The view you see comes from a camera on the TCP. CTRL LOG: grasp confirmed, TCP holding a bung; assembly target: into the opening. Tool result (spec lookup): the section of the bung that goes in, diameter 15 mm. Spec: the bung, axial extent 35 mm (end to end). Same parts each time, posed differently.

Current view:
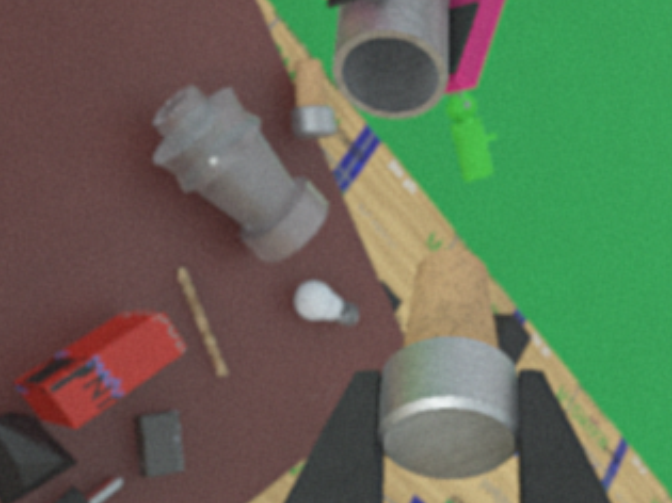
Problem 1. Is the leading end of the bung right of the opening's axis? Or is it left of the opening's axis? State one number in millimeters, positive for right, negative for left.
10.9

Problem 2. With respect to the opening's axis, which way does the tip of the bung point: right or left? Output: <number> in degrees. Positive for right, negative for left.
1

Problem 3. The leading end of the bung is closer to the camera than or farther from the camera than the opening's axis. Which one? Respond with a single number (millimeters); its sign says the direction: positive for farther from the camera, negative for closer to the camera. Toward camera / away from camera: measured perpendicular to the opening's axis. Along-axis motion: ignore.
20.9

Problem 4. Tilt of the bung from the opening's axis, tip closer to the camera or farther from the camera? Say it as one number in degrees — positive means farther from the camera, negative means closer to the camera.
11

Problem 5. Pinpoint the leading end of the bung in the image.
[451, 275]

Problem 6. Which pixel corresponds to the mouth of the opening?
[390, 76]

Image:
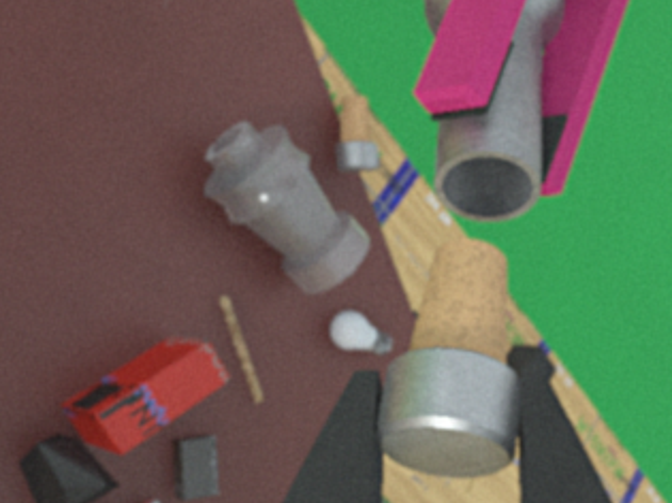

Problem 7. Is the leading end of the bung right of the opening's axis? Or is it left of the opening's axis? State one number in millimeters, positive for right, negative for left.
-2.4

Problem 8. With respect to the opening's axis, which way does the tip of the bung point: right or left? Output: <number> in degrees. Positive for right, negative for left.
4

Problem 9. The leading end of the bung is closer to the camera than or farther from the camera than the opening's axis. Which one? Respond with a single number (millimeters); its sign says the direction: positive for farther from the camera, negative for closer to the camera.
3.3

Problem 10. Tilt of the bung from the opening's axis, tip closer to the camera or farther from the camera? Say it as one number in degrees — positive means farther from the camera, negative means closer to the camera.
0

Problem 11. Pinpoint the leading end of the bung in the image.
[470, 261]

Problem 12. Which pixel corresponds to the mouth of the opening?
[487, 188]

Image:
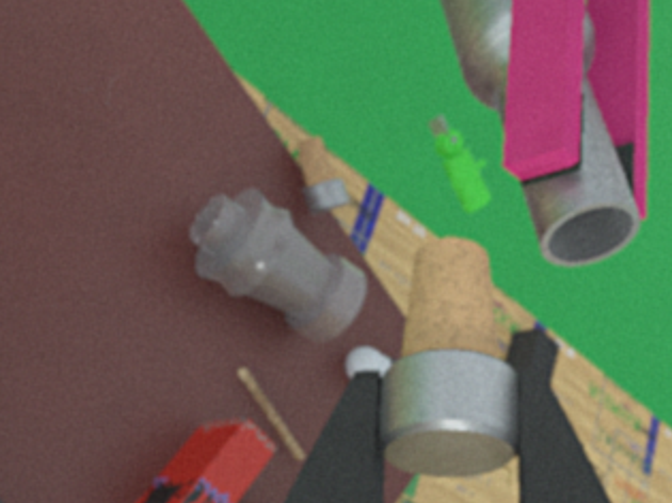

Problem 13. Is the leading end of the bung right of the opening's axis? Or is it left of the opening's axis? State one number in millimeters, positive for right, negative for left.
-23.8

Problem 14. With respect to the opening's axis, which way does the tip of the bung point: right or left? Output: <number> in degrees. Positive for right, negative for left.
12

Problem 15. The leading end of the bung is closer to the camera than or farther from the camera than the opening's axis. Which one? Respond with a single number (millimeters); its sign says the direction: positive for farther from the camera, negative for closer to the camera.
-10.6

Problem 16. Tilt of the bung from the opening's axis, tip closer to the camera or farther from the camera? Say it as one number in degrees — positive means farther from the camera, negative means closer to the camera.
4

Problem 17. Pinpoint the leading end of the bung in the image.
[451, 260]

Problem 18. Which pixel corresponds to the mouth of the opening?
[590, 235]

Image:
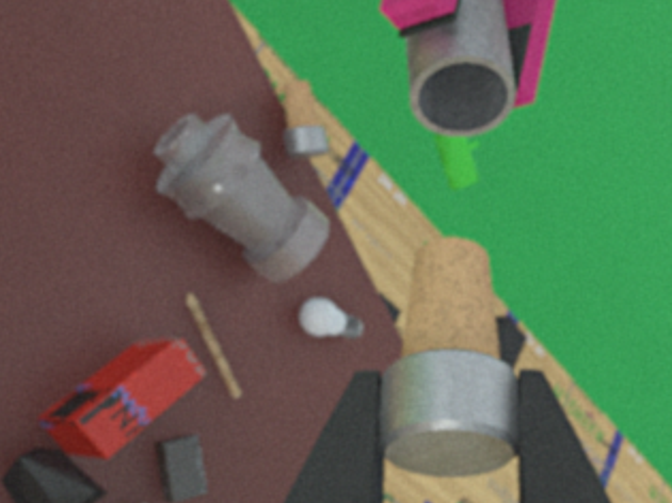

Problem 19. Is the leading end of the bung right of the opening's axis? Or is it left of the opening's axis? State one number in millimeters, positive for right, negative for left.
-4.7

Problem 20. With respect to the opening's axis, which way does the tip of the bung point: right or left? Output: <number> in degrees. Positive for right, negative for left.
5

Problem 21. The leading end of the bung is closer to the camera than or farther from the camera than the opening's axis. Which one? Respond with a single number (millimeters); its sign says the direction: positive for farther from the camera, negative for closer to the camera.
8.4

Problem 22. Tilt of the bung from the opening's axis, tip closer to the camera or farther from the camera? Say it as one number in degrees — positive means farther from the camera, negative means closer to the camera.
0

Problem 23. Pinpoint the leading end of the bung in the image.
[451, 260]

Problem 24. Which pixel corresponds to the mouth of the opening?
[463, 98]

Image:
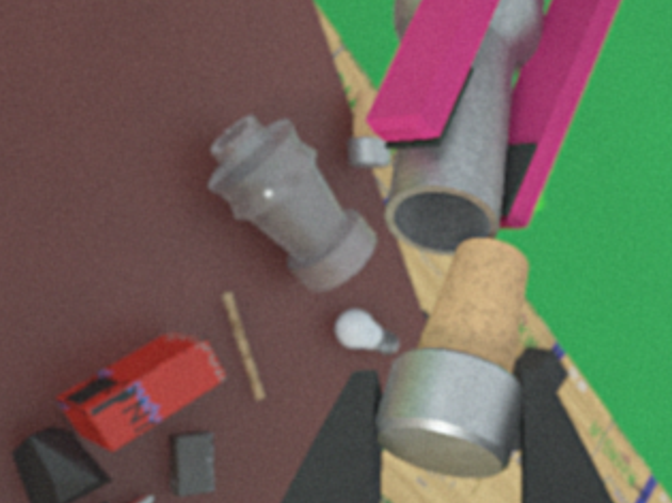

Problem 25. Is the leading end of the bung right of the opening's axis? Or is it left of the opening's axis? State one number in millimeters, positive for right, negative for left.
8.7

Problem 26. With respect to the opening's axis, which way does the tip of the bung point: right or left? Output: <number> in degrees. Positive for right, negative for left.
8

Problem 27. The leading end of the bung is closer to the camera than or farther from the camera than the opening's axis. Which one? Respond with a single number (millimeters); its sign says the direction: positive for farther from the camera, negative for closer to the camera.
6.1

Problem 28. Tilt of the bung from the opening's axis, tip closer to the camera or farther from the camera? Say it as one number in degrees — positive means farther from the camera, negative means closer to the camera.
-2

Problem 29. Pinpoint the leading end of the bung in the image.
[491, 260]

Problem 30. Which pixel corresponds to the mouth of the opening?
[442, 222]
